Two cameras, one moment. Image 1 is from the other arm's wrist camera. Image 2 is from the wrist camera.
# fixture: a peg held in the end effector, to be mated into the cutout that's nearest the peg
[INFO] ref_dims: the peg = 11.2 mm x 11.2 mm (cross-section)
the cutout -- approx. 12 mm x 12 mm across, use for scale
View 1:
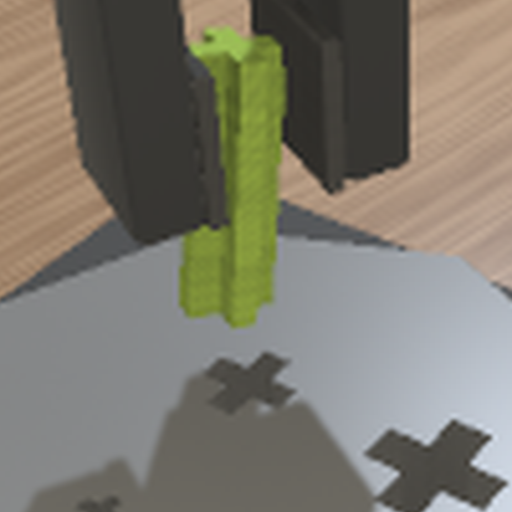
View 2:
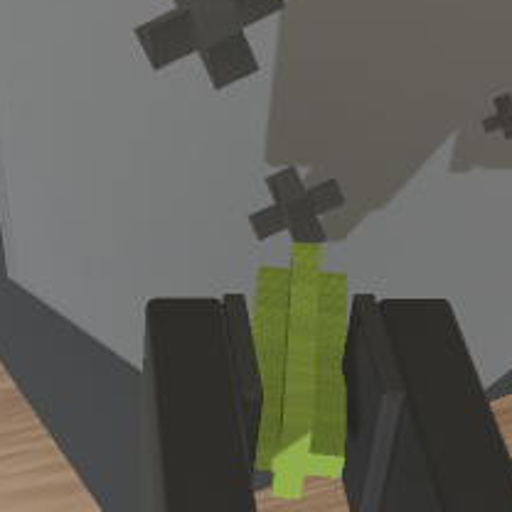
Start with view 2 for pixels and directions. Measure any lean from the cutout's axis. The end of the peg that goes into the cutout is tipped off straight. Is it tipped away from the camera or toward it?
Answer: toward
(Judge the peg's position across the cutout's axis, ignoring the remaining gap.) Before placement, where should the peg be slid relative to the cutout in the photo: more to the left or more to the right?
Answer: It should be slid more to the right.
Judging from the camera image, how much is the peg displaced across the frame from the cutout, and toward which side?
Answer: 1.6 mm toward the left
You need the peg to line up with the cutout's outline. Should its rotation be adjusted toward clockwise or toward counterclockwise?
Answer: It should be adjusted toward counterclockwise.
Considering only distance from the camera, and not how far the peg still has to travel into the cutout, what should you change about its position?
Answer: Move it closer to the camera
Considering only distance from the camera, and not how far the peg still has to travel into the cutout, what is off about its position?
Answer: It is too far from the camera
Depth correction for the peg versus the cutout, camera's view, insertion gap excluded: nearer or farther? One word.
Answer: nearer
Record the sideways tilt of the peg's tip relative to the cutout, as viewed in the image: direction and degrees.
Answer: Right, 10°
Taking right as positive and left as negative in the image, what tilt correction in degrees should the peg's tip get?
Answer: -10°
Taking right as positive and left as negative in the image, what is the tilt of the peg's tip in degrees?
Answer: 10°
